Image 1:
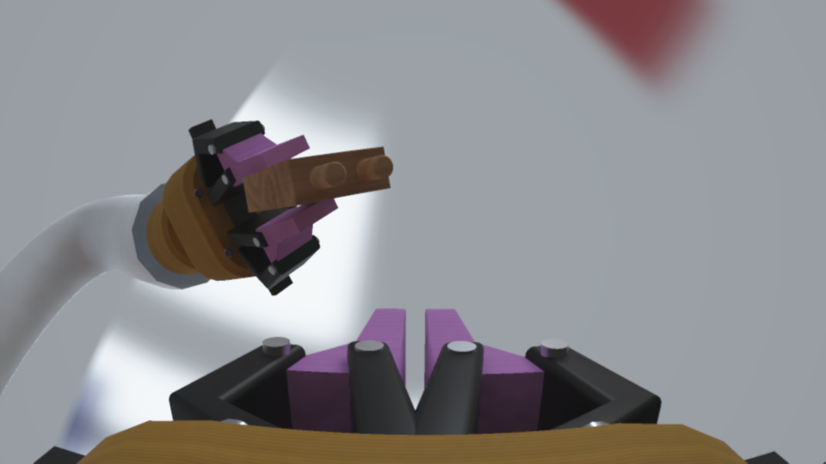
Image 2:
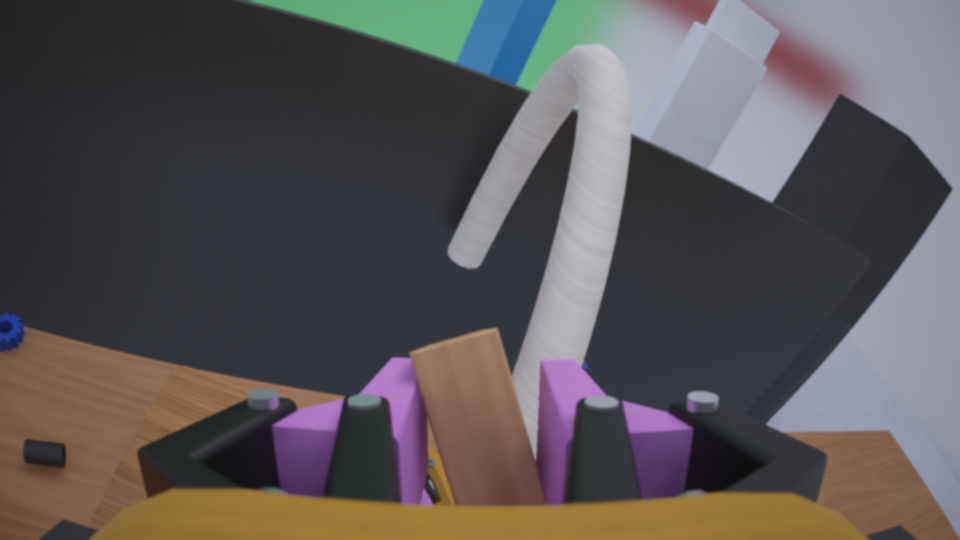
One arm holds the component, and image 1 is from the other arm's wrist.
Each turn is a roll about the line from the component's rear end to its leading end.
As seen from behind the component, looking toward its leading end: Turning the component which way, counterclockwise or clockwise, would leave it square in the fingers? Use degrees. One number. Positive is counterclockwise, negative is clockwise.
-16

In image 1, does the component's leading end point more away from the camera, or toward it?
toward

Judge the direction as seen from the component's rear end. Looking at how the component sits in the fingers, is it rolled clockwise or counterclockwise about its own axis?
counterclockwise
